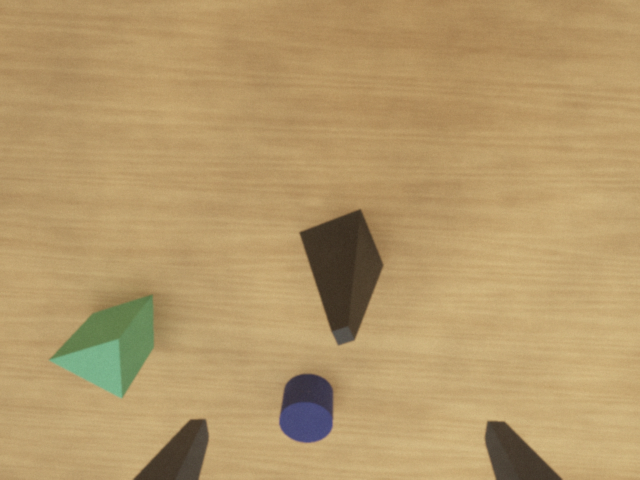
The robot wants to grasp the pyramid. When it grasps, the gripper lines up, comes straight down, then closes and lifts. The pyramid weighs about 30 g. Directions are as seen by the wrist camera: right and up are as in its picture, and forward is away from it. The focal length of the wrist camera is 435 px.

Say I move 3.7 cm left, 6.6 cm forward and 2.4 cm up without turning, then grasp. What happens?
A finger hits the pyramid on the way in.

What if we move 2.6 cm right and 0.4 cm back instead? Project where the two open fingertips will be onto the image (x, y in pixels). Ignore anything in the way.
(312, 433) and (602, 435)
